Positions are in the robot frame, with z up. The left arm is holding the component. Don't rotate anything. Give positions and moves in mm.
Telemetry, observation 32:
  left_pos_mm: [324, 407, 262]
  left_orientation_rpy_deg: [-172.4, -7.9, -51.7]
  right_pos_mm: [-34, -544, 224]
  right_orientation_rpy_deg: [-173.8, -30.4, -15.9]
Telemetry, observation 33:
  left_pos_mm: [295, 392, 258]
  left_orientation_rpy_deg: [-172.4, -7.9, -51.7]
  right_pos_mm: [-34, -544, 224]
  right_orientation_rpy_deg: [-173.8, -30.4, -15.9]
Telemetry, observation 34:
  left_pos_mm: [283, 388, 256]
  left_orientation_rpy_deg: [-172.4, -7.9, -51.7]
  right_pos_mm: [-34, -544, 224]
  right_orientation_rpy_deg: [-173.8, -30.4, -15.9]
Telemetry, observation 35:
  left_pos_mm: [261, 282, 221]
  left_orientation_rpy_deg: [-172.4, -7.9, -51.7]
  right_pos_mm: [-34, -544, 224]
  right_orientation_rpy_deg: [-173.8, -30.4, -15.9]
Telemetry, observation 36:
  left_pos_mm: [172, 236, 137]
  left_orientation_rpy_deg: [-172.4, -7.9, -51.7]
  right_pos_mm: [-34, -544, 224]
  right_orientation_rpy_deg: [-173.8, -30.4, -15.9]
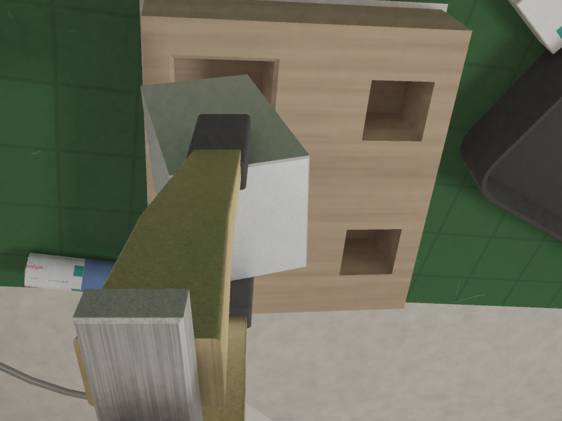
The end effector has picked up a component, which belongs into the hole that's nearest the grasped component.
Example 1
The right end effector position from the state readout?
[-34, -544, 224]
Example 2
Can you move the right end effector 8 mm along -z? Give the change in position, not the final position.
[0, 0, -8]
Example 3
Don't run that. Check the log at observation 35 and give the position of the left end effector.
[261, 282, 221]
